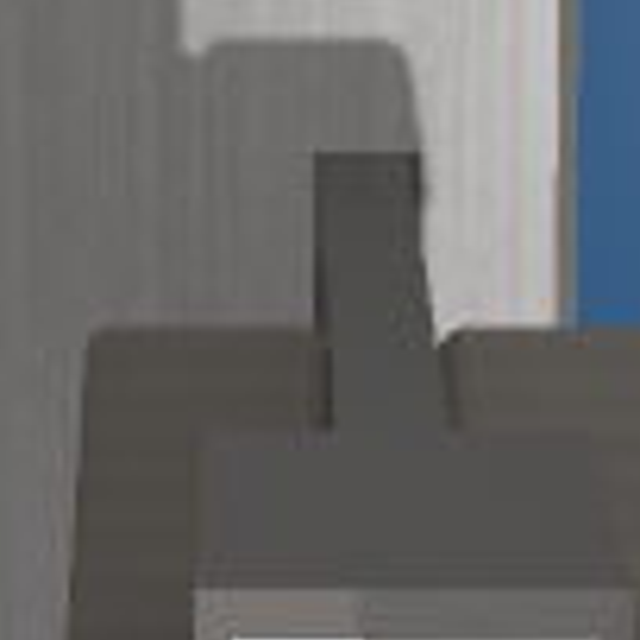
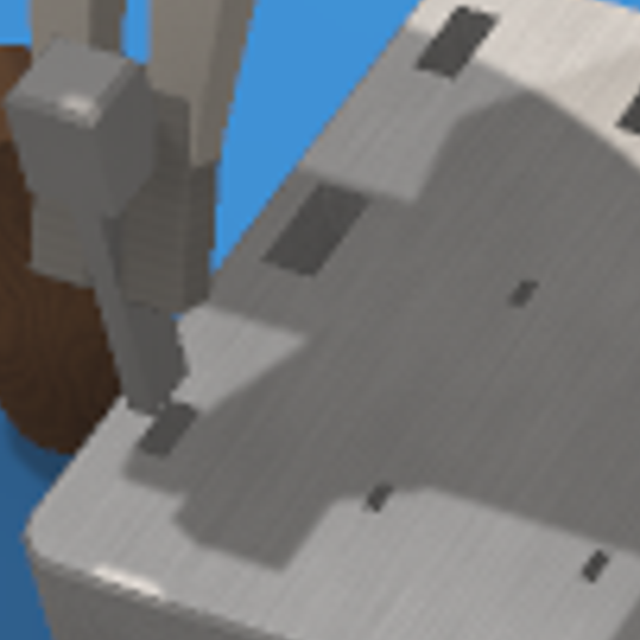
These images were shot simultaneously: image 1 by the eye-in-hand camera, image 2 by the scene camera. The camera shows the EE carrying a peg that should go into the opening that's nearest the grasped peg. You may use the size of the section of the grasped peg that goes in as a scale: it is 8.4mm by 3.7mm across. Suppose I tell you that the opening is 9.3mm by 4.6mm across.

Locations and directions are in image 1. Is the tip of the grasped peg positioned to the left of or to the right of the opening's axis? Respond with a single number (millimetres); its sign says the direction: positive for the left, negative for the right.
0
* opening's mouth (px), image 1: x=368, y=259
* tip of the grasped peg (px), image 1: x=370, y=304
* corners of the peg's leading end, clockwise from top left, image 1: x=325, y=204, x=416, y=204, x=415, y=404, x=324, y=404
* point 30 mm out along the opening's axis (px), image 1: x=380, y=480
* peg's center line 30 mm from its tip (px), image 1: x=391, y=548
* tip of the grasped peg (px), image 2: x=159, y=391
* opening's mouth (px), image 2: x=167, y=428
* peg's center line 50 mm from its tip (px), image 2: x=73, y=83
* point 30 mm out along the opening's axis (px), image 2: x=120, y=252
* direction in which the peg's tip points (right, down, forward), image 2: [0.00, 0.59, 0.81]
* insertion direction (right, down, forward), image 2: [-0.01, 0.59, 0.81]
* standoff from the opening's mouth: 6 mm
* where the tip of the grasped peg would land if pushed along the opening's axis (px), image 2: x=169, y=427
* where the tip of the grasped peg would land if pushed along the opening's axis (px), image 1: x=368, y=265

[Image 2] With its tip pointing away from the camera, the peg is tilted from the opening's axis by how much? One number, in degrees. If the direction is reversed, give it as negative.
0

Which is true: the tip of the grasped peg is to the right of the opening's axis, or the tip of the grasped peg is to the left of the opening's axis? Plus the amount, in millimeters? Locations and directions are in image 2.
0 mm
